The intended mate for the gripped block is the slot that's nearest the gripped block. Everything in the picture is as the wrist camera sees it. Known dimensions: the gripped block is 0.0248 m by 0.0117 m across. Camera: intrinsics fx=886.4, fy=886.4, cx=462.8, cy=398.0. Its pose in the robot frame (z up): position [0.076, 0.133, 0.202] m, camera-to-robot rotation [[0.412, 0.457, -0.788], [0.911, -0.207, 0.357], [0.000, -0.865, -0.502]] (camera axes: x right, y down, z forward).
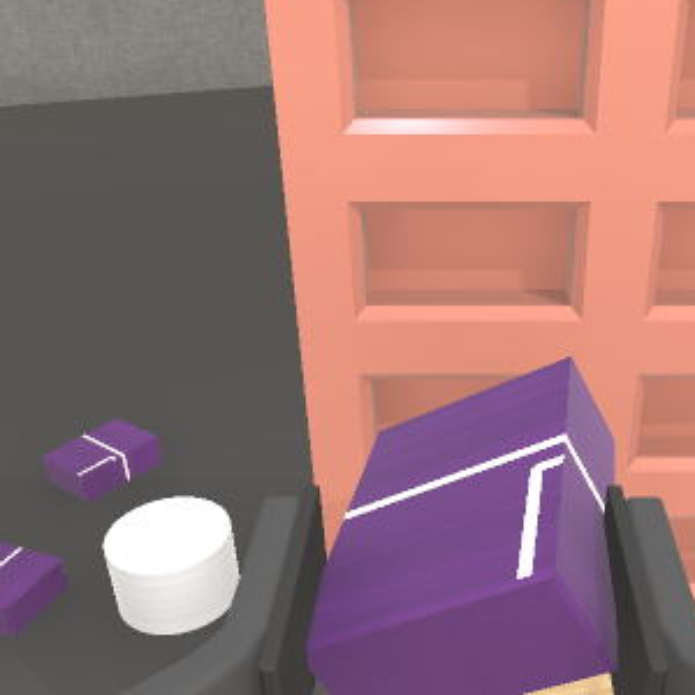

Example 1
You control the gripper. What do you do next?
Tilt the gripped block's rear end 8° to the right, pivoting on its leading end. Roll it 28° clockwise, as seen from its rear end. Shift the gripped block 3.3 mm to the left and 6.5 mm further from the camera. Then slide it straight in.
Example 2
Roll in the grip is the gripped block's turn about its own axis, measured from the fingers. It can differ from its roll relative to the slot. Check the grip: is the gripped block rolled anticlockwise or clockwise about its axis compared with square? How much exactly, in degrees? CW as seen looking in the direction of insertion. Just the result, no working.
Anticlockwise, 28°
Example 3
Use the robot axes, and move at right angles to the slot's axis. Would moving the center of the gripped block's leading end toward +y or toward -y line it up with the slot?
-y
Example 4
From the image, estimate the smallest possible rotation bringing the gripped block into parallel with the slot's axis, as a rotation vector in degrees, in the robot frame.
[0, -1, 8]
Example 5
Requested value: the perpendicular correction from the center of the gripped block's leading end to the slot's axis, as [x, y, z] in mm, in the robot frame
[-1.3, -2.8, -6.7]
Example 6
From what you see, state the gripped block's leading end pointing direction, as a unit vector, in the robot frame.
[-0.85, 0.53, 0.02]
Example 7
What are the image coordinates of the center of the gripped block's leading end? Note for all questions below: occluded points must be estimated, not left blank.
[494, 433]
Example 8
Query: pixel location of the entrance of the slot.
[468, 424]
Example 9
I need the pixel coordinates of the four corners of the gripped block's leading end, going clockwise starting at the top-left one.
[385, 431], [569, 359], [609, 435], [429, 498]
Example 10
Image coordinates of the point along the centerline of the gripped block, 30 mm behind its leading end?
[458, 619]
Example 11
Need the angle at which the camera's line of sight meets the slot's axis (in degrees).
32°
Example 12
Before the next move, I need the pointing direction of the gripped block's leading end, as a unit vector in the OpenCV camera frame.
[0.14, -0.51, 0.85]
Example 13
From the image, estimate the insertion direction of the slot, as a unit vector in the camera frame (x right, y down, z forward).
[0.00, -0.50, 0.86]
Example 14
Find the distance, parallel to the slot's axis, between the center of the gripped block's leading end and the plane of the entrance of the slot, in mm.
12.6 mm
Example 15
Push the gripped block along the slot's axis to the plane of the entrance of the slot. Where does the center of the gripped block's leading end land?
[491, 380]
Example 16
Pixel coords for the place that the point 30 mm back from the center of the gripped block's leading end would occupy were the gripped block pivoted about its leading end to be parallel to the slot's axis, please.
[505, 617]
